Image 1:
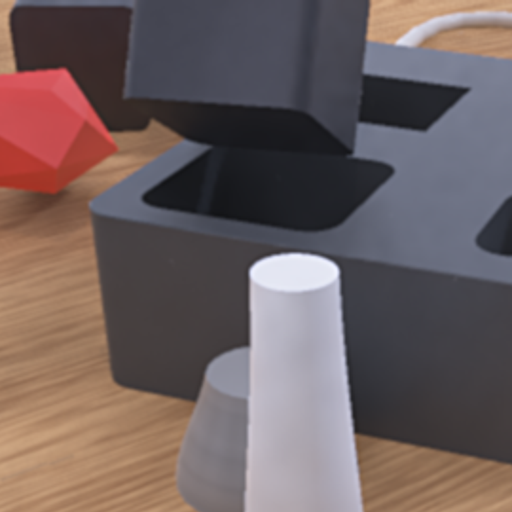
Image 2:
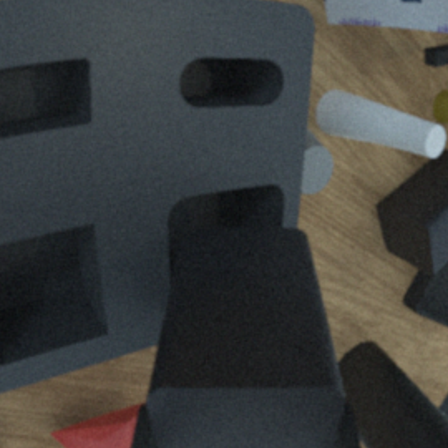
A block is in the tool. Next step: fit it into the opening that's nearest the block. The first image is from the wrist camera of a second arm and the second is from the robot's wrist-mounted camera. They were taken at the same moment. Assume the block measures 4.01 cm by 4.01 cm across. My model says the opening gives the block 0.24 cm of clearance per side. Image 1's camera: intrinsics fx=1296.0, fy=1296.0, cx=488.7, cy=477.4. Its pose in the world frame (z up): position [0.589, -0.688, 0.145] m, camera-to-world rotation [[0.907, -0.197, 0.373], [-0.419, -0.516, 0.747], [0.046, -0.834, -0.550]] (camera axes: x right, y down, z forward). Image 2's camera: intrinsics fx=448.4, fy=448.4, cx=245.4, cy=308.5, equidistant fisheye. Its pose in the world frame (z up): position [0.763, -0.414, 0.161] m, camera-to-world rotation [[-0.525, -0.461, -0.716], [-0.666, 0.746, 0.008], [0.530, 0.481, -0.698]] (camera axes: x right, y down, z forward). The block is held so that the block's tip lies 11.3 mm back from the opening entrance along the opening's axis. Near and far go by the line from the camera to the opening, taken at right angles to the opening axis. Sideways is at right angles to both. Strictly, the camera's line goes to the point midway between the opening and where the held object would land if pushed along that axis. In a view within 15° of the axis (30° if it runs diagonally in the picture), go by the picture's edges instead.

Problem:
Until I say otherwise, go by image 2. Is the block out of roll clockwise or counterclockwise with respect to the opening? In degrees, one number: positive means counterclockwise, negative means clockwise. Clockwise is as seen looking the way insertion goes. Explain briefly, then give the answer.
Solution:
Across its leading end, its midline runs from (185, 281) to (304, 281)
Matched to the opening, that would run from (185, 277) to (304, 284)
So it's rolled about 4° counterclockwise
Final answer: 4
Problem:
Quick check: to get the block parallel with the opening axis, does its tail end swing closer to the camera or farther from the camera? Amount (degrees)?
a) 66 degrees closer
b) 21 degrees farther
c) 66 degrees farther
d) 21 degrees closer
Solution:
b
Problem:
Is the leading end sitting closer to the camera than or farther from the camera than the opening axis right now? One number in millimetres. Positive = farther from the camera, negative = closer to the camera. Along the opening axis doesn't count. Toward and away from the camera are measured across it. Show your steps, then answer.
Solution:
Image 2: leading end at (245, 281), opening at (228, 251)
Image 1: leading end at (244, 128), opening at (272, 183)
Let g be the gap along the axis, d the offset away from image 2's camera, and s the offset downward in image 2
s ≈ 4.4 mm
In image 2 it looks 10.3 mm out along the axis: 0.63 g + 0.77 d - 0.02 s = 10.3
In image 1 it looks 11.5 mm out along the axis: 0.94 g - 0.12 d + 0.33 s = 11.5
Solving: g = 11.2 mm, d = 4.3 mm
Final answer: 4.3
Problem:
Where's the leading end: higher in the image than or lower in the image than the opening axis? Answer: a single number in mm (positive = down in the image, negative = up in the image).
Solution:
4.4
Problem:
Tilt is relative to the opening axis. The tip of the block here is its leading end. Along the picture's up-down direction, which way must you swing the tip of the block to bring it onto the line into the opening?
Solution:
Downward
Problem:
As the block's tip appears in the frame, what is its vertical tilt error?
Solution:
Tip tilted up
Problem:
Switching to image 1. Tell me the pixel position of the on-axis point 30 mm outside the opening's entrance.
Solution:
(265, 43)
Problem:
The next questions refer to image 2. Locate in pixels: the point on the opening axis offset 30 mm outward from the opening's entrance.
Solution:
(279, 290)
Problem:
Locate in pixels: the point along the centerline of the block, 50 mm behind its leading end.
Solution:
(245, 393)
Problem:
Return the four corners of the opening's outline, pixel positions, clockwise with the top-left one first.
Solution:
(167, 200), (286, 182), (276, 291), (172, 322)
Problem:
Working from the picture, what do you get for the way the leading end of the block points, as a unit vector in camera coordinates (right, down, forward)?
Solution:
[0.00, -0.61, 0.79]
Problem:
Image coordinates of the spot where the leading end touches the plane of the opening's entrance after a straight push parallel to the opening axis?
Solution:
(228, 267)
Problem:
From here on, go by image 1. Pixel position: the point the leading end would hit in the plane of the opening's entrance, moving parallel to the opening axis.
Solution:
(247, 179)
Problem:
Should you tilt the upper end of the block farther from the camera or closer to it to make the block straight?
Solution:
closer
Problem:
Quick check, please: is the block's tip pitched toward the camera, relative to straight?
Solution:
Yes
